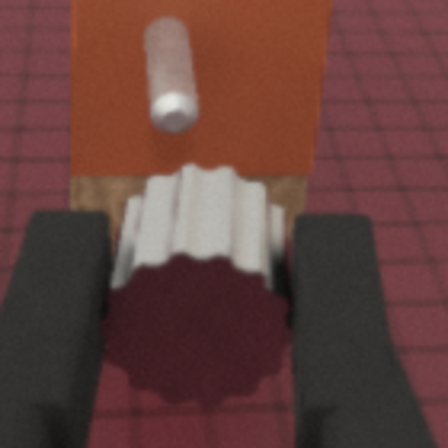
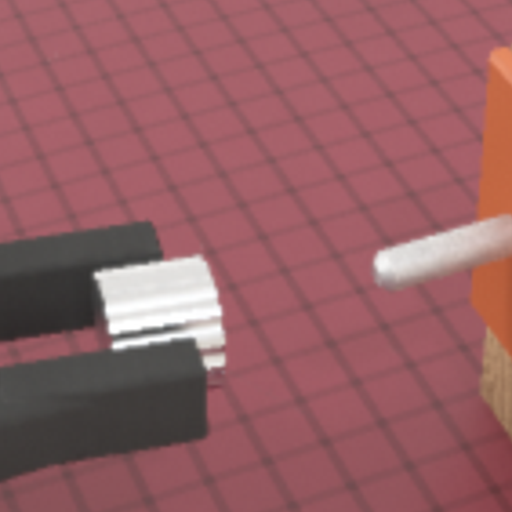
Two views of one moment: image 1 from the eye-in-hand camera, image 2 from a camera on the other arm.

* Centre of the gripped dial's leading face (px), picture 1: [203, 239]
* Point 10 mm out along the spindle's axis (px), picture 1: [179, 160]
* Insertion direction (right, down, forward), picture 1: [-0.12, -0.45, 0.88]
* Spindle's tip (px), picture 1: [175, 120]
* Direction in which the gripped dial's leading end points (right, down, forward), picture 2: [0.96, -0.16, 0.22]
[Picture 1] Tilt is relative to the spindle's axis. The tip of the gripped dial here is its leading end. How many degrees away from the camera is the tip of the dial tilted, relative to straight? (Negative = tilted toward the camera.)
4°
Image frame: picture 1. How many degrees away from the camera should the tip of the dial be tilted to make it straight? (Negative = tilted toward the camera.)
-4°
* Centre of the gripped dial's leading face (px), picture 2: [209, 322]
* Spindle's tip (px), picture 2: [376, 274]
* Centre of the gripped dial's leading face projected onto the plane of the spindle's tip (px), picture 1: [187, 107]
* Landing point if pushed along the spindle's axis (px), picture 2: [381, 270]
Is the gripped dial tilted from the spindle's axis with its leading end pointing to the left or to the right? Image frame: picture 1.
Right
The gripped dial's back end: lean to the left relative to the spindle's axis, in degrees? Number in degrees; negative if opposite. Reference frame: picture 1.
7
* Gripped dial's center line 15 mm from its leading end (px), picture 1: [197, 320]
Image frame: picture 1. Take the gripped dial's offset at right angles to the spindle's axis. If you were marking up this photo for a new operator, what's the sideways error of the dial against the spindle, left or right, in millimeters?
Right, 2 mm
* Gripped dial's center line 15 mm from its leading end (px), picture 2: [115, 337]
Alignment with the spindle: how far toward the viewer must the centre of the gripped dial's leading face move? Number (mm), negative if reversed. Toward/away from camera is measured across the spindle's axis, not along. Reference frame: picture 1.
-2
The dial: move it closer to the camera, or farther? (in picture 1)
Farther
